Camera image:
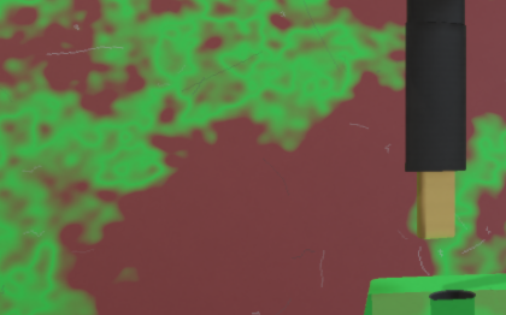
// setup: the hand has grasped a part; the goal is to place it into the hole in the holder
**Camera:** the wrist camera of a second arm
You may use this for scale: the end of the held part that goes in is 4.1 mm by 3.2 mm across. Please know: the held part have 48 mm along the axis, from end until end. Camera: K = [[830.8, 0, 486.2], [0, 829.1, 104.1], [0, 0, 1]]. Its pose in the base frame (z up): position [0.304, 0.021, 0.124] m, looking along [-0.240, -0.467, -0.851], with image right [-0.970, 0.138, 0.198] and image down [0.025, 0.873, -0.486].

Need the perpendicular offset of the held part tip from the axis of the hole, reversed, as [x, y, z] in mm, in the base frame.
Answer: [-1.2, 1.2, 2.0]
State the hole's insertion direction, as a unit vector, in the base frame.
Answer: [0.00, 0.86, -0.51]
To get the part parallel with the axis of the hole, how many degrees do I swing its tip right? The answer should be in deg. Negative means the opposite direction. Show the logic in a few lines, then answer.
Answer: Tip at [435, 236]
20 mm back along its center line: [436, 52]
If it were straight, that would be at [432, 51]
The difference has a component of 3.8 px right
At about 9.29 px/mm, that's 3.8 / 9.29 = 0.4 mm
Its back end leans asin(0.4 / 20) = 1° that way, so its tip points left
=> 1
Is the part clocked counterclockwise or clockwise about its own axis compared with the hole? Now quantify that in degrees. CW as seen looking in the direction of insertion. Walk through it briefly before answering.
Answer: Across its tip, its midline runs from [418, 238] to [453, 235]
Matched to the hole, that would run from [416, 237] to [454, 236]
So it's rolled about 22° counterclockwise
=> counterclockwise, 22°
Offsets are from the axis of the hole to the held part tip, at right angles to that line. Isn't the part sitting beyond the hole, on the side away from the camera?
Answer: Yes
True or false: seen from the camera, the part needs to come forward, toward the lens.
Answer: True
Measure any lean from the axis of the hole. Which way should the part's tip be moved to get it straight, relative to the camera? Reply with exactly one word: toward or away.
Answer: away
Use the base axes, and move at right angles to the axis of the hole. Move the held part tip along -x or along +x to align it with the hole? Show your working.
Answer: Move right ≈ 1.6 mm, along [-0.98, 0.10, 0.16]
Move to the far side ≈ -2.0 mm, along [-0.19, -0.50, -0.84]
x: 1.6 × -0.98 + -2.0 × -0.19 = -1.2 mm
=> -x
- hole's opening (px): [452, 295]
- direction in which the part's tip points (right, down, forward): [0.00, 1.00, -0.02]
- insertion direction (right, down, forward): [0.02, 1.00, 0.03]
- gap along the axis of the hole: 5.9 mm
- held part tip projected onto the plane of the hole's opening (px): [437, 291]
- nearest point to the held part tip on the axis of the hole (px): [451, 240]
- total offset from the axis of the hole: 2.6 mm
